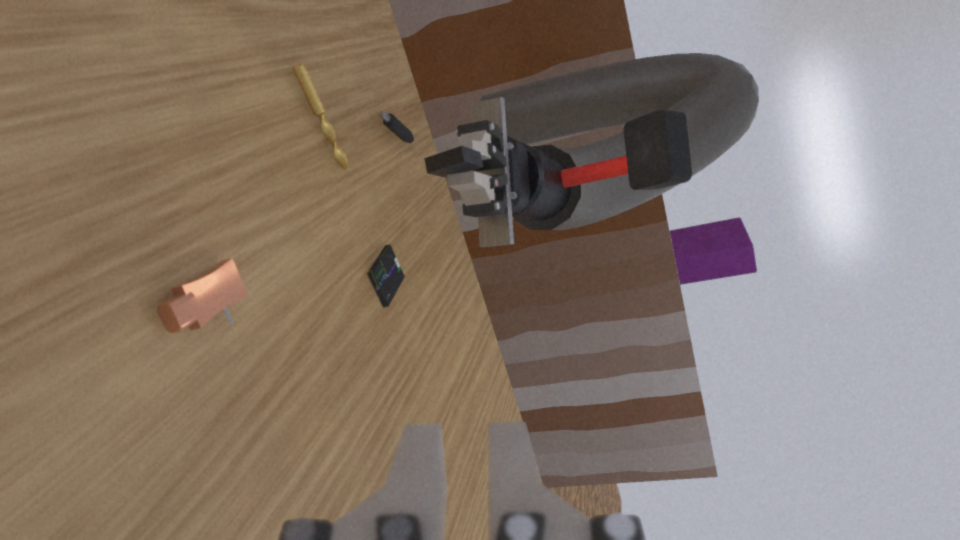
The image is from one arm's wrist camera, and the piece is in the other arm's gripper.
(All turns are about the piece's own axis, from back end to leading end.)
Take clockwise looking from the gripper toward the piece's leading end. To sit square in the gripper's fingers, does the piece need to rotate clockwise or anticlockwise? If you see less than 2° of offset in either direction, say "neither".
anticlockwise
